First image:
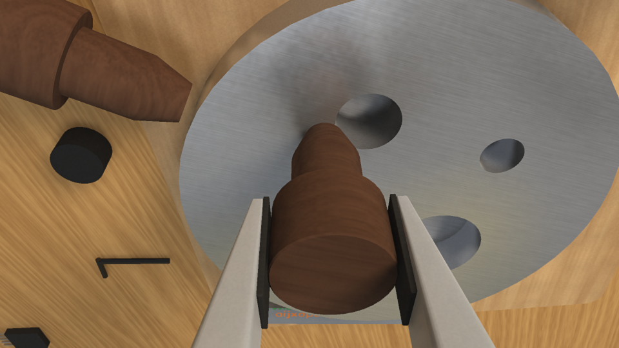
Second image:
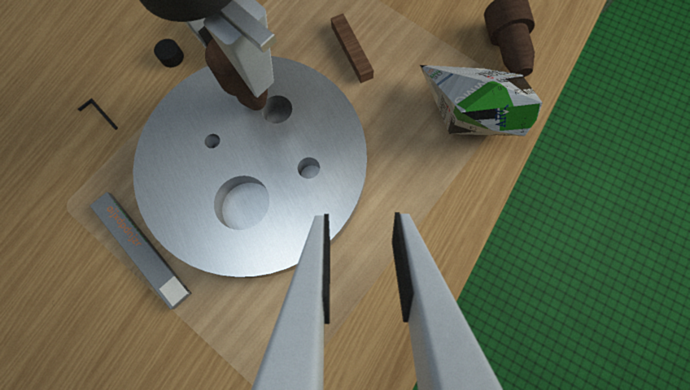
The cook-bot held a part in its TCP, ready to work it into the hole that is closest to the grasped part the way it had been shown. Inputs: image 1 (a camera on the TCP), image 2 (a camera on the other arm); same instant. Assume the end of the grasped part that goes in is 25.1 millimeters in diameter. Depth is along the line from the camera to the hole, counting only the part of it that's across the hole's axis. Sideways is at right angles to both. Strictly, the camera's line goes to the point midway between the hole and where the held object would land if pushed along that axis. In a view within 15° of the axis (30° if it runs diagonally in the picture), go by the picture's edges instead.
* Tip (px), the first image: (324, 139)
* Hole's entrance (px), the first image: (368, 122)
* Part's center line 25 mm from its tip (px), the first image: (327, 181)
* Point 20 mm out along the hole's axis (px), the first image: (375, 155)
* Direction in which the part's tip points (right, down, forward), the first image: [-0.01, -0.65, 0.76]
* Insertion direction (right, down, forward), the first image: [-0.02, -0.65, 0.76]
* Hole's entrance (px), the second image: (276, 109)
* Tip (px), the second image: (256, 102)
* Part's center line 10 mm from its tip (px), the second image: (253, 96)
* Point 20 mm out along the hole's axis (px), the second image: (271, 97)
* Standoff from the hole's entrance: 0.2 mm
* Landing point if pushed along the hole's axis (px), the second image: (256, 102)
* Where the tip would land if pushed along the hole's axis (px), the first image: (324, 138)

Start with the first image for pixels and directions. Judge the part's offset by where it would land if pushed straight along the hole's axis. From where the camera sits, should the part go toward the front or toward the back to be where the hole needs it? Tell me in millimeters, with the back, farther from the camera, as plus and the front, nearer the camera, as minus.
-4.4 mm

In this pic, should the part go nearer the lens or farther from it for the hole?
Nearer

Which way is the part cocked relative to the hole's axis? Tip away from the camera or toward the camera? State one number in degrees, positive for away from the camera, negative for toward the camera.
1

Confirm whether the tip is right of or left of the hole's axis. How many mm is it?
17.7 mm left

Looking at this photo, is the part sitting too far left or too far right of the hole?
It's sitting too far left.
